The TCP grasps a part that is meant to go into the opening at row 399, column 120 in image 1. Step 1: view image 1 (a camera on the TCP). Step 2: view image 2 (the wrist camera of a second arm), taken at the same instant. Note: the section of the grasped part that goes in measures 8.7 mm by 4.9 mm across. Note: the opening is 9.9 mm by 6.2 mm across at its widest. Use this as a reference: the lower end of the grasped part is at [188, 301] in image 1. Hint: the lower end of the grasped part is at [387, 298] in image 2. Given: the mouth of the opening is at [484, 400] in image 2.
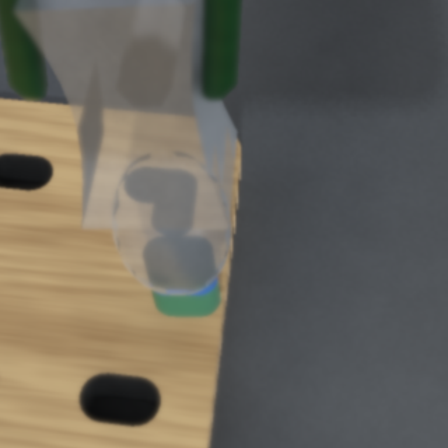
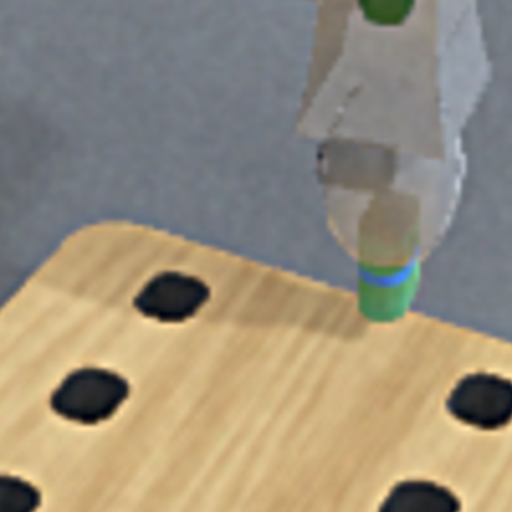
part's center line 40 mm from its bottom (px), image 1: [139, 68]
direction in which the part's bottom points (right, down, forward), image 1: [0.13, 0.73, 0.67]
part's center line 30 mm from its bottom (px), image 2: [394, 46]
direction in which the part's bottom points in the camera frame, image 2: [0.12, 0.83, 0.54]
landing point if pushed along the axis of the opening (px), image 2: [382, 327]
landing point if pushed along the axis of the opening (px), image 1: [188, 314]
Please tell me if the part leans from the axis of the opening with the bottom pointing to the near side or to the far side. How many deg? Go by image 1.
near side, 8 degrees
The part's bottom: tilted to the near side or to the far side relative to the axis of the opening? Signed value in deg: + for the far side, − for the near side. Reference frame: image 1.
-8
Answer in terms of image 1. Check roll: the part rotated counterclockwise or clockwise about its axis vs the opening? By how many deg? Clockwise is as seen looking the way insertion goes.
counterclockwise, 2 degrees
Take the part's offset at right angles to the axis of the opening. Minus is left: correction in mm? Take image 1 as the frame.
-10 mm
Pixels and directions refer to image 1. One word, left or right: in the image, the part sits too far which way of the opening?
right
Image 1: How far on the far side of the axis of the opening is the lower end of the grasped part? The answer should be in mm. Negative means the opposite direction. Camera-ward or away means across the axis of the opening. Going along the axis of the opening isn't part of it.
+11
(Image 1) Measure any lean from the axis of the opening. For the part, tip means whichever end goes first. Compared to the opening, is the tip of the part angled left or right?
Right.
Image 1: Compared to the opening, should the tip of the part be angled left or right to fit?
Left.
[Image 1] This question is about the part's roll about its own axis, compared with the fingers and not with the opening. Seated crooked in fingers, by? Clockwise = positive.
+6°
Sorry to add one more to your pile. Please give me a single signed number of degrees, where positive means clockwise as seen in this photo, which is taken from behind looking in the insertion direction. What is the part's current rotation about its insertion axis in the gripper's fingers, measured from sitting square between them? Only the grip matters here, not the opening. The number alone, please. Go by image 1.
6
